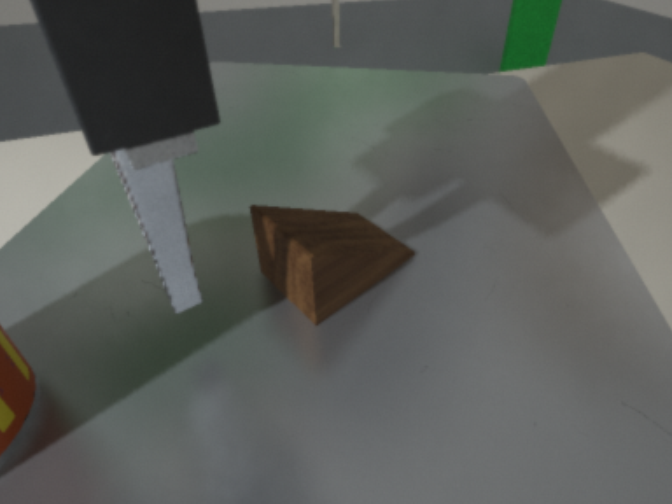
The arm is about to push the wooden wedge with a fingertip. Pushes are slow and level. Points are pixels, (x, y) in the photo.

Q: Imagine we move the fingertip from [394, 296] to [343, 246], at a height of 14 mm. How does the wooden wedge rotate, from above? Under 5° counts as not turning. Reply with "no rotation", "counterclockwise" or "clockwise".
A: counterclockwise
